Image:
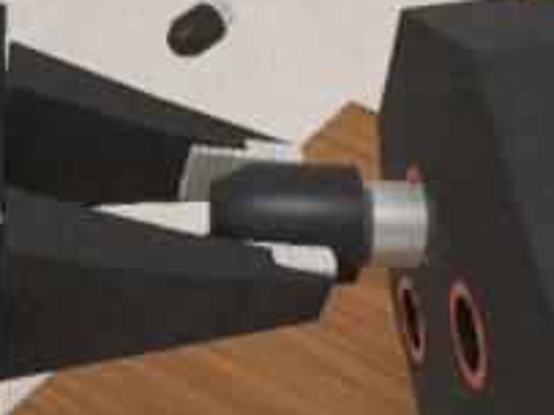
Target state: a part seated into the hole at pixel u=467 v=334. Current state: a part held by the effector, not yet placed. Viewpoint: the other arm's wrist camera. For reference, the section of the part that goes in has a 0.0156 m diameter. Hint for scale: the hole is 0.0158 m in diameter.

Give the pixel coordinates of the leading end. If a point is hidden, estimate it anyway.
(428, 225)
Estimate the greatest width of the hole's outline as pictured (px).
82 px
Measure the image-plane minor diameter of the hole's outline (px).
21 px
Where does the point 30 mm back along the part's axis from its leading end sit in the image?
(263, 223)
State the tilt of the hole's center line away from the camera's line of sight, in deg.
75°
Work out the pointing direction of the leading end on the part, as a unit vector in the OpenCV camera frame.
[0.98, 0.01, 0.20]
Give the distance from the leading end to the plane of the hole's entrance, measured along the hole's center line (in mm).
6.9 mm
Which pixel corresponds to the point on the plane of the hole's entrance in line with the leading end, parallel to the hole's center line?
(464, 219)
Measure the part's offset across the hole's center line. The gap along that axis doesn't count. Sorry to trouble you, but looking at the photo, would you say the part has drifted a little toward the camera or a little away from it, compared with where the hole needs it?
toward
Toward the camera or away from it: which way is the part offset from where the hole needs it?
Toward
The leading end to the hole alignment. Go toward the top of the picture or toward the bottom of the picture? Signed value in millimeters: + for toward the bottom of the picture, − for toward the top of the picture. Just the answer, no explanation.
21.4
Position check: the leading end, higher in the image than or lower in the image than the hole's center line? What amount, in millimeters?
higher, 21.4 mm
